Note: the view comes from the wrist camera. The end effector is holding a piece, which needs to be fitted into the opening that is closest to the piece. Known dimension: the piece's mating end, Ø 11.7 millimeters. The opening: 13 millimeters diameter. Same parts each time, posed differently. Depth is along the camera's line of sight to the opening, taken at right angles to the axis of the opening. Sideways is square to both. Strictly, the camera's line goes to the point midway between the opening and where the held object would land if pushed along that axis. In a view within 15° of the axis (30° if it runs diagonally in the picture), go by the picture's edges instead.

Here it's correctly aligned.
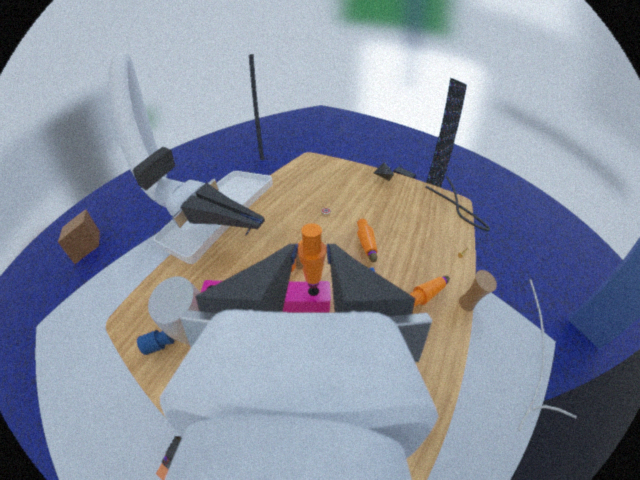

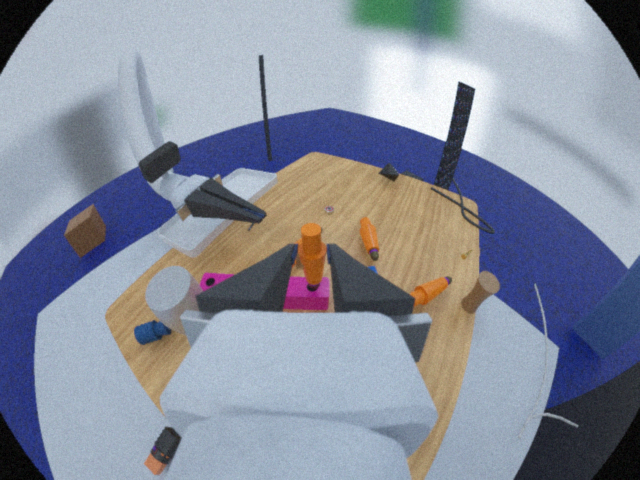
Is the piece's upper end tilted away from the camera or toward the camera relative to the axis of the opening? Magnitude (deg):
0°

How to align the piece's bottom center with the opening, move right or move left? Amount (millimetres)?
Left, 2.4 mm

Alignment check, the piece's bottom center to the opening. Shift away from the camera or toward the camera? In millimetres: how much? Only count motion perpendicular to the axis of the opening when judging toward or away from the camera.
Away, 3.5 mm

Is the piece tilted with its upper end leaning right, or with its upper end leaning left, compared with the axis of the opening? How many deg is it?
Left, 1°

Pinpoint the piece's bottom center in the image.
[314, 286]

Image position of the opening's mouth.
[312, 286]

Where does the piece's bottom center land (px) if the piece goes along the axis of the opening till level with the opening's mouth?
[314, 289]

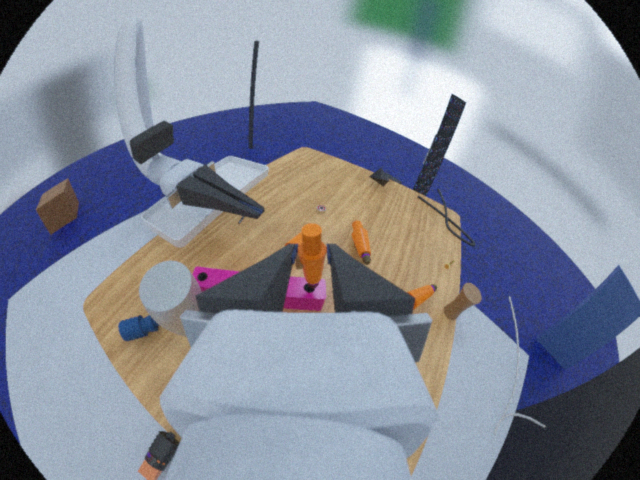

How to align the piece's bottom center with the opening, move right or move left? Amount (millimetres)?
Left, 3.7 mm

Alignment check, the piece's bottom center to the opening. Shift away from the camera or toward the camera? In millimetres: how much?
Away, 1.6 mm

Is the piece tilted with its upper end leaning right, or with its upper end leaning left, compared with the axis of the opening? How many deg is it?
Left, 9°

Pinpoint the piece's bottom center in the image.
[313, 285]

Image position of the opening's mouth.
[309, 287]

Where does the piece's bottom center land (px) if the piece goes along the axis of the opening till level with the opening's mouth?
[312, 289]

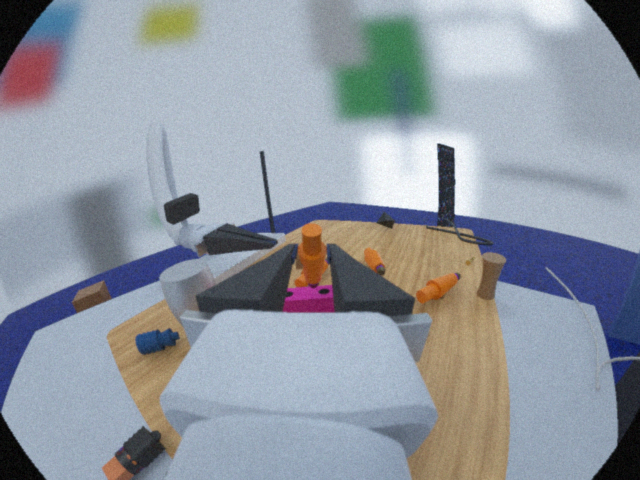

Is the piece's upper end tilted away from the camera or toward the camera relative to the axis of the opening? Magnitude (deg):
Toward, 26°

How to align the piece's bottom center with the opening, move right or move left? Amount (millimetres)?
Right, 10.6 mm

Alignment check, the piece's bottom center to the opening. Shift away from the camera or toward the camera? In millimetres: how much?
Away, 4.7 mm

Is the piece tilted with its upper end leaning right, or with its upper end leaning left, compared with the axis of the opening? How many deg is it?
Right, 4°

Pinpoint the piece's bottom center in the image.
[313, 285]

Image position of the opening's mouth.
[323, 291]

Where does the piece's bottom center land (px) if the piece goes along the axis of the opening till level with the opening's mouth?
[314, 294]

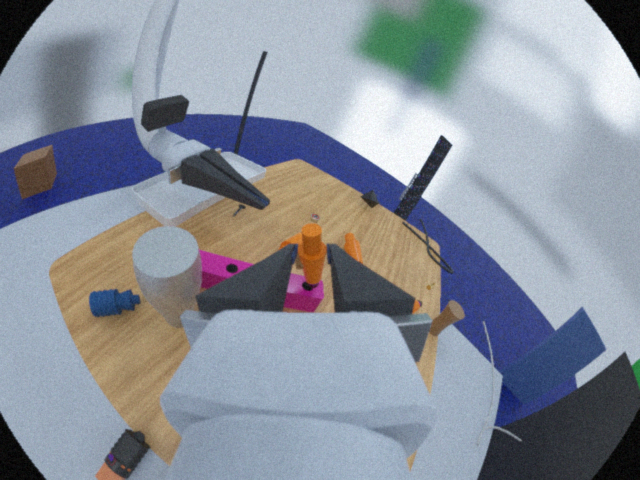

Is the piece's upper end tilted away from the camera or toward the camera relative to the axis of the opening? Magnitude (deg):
Toward, 13°

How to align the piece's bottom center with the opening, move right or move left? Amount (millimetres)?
Left, 5.3 mm

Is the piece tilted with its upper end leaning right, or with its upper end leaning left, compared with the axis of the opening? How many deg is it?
Left, 17°

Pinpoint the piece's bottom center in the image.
[313, 285]

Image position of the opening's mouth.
[307, 286]

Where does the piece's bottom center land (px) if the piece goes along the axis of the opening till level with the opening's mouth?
[312, 287]

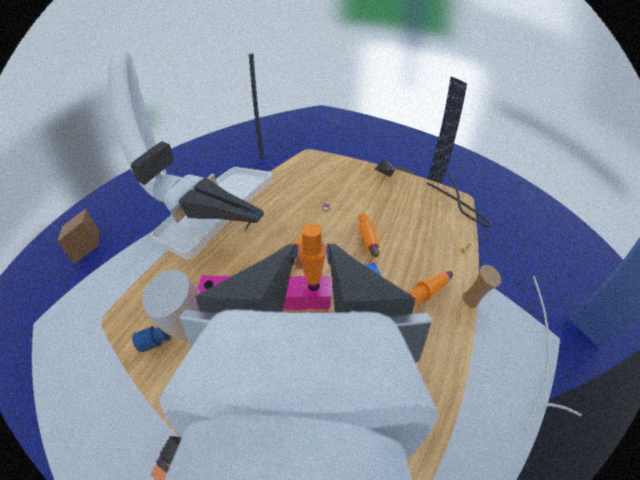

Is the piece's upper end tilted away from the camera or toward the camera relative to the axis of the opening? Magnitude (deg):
0°

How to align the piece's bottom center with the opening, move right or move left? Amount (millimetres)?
Right, 0.5 mm

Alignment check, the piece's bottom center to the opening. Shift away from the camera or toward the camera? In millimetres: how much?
Away, 0.2 mm

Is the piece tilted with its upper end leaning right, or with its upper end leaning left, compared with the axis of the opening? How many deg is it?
0°

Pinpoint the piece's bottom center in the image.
[313, 285]

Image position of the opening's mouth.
[313, 286]

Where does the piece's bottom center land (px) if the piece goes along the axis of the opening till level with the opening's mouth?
[313, 286]

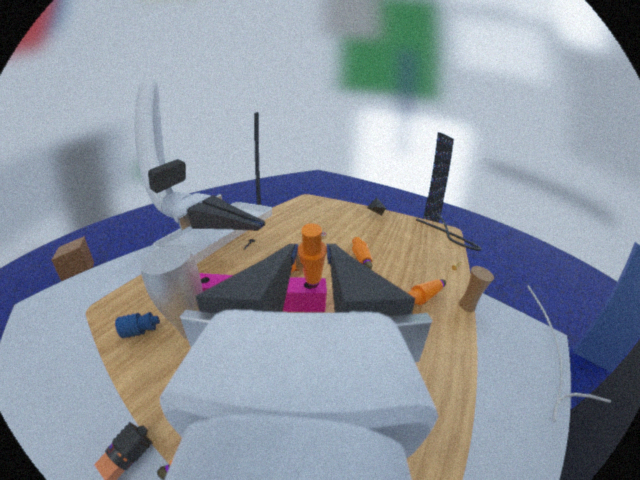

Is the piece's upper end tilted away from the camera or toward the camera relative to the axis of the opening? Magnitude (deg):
Toward, 17°

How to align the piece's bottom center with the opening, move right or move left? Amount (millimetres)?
Left, 4.2 mm

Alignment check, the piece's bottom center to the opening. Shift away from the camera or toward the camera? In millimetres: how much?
Away, 3.5 mm

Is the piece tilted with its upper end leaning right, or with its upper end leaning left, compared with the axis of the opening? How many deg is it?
Left, 2°

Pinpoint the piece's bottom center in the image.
[313, 285]

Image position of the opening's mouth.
[309, 285]

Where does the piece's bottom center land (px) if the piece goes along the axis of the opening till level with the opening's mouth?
[313, 287]

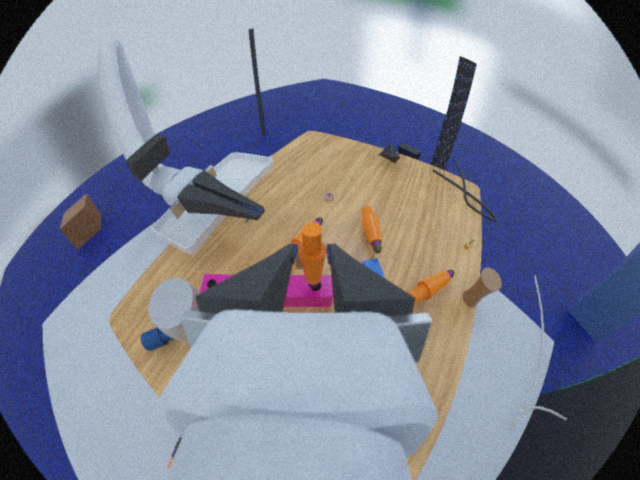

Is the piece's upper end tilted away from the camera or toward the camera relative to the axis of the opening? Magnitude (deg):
Away, 7°

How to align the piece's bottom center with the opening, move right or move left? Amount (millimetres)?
Right, 2.4 mm

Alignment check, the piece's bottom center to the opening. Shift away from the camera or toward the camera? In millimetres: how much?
Away, 1.4 mm

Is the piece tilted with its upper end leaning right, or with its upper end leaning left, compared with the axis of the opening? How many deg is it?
Right, 1°

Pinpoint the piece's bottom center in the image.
[313, 285]

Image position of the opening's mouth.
[315, 285]

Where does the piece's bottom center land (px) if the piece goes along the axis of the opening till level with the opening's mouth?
[313, 287]
